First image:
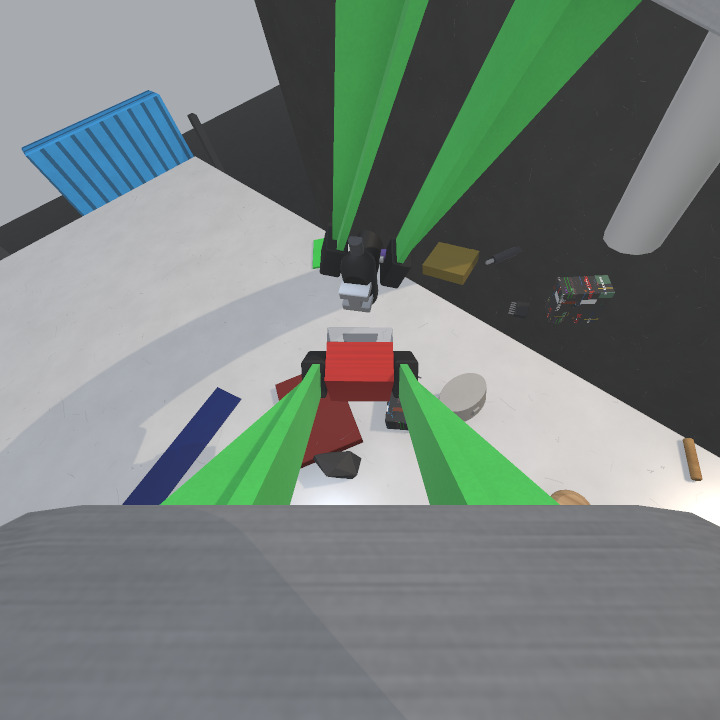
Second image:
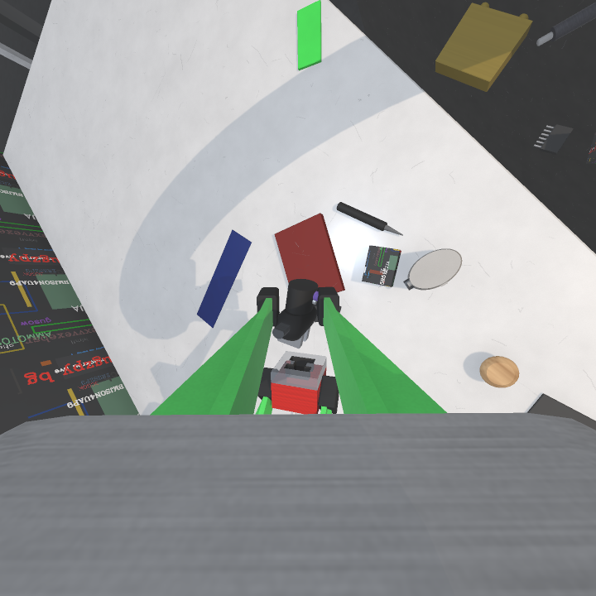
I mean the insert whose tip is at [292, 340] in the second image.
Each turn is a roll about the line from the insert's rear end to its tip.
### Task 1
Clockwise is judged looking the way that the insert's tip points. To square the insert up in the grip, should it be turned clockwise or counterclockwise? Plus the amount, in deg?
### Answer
23° counterclockwise
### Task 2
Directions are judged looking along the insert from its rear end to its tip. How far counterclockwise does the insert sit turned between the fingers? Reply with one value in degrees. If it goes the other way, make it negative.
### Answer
-23
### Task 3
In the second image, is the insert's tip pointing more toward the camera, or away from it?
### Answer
away
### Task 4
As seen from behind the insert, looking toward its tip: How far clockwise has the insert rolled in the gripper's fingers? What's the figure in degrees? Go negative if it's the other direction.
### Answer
+23
